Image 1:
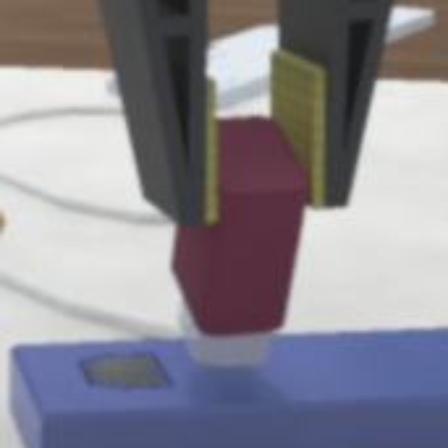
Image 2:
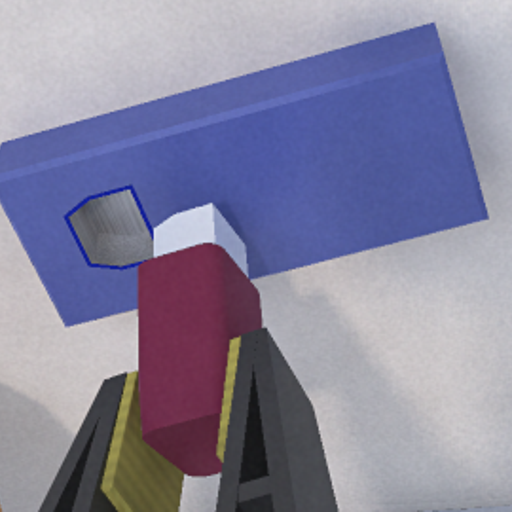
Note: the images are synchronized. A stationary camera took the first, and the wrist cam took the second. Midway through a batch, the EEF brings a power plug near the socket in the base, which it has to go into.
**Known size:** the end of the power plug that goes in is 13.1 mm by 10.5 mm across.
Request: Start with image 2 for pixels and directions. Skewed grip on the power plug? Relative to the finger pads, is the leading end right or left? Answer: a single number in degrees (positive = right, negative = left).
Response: 0.6
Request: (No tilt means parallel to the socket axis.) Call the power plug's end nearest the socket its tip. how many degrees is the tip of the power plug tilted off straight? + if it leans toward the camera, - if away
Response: +19.2°
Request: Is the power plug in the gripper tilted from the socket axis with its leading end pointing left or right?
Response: left
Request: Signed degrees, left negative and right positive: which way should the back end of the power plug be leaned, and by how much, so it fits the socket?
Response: -9.4°
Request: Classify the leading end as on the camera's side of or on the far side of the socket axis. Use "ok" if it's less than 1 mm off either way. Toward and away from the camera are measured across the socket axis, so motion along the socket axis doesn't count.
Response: camera's side
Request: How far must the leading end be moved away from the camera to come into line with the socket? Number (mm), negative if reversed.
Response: 5.8
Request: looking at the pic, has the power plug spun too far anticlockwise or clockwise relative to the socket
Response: anticlockwise
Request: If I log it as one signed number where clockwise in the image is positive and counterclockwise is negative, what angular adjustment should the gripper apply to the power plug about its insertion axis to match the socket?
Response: 4.0°
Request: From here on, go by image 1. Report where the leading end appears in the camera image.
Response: (219, 338)
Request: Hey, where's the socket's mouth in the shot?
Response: (123, 371)
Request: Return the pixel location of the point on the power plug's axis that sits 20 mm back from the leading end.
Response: (236, 231)
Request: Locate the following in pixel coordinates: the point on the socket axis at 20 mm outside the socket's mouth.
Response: (127, 242)
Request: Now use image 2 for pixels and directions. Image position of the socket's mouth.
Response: (112, 231)
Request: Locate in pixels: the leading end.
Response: (197, 233)
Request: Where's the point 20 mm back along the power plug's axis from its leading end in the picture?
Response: (204, 353)
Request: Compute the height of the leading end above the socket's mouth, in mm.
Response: 4.8
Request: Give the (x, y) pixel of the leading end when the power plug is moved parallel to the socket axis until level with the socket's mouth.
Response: (199, 214)
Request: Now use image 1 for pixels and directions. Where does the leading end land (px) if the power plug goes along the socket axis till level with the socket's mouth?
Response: (218, 369)
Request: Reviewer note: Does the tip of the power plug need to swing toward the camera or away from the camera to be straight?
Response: The tip needs to swing 20.9° toward the camera.
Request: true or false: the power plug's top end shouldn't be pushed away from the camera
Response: false
